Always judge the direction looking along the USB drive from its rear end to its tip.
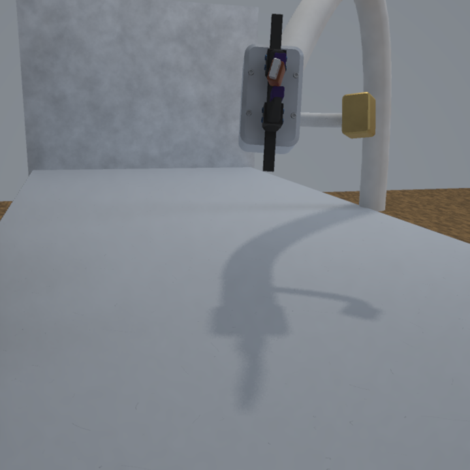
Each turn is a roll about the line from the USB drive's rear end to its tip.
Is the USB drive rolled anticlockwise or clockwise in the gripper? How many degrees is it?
Anticlockwise, 15°
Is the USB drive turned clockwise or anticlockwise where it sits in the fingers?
Anticlockwise
